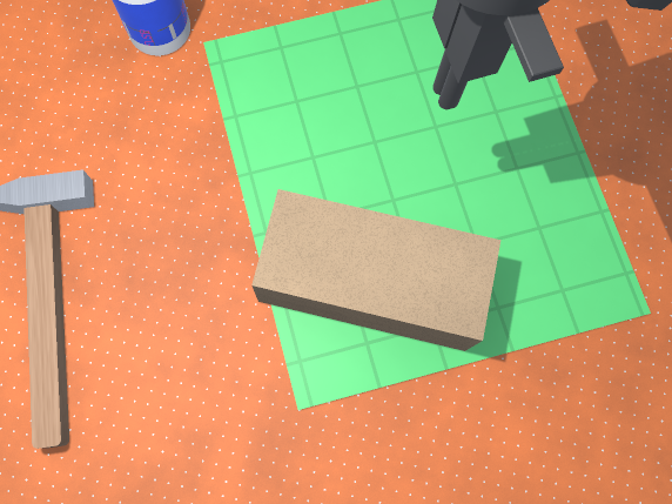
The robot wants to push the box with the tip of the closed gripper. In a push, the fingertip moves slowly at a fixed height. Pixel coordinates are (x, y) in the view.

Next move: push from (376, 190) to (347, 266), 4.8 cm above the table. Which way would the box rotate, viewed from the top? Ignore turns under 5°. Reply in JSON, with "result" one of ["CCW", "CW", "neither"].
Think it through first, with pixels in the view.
In the view, it goes mostly down.
The center of mass is at (373, 272). Projected to the push's height, it's at (376, 265).
The push's line passes left of the center of mass.
Pushing down, left of the center of mass, turns it counterclockwise.
Answer: {"result": "CCW"}
